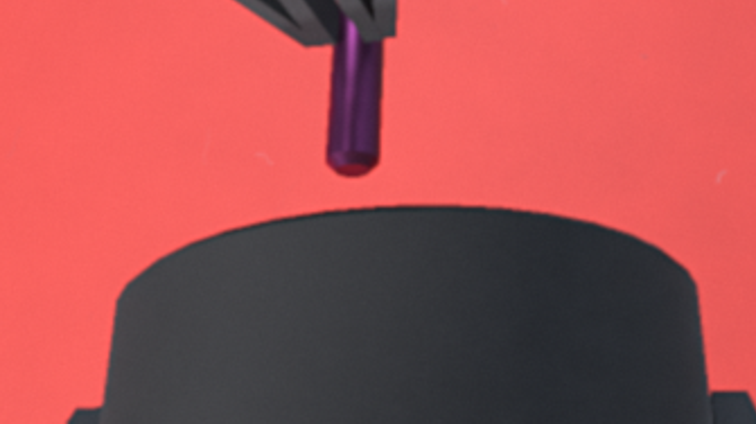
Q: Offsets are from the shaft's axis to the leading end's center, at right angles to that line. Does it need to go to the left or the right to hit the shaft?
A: left
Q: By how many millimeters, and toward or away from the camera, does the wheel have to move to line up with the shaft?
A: 1.0 mm toward the camera.
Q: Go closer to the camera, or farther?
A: Closer.
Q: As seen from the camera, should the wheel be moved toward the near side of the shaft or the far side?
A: near
